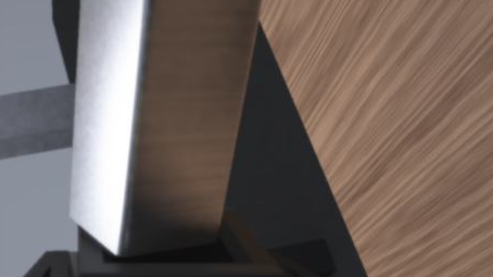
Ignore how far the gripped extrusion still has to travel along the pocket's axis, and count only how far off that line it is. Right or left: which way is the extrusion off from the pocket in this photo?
It's off to the left.
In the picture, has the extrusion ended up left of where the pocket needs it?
Yes
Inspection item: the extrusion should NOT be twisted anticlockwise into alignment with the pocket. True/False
True
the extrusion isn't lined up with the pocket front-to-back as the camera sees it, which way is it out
back, away from the camera
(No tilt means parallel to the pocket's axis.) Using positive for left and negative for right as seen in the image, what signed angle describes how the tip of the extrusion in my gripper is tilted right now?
3.4°
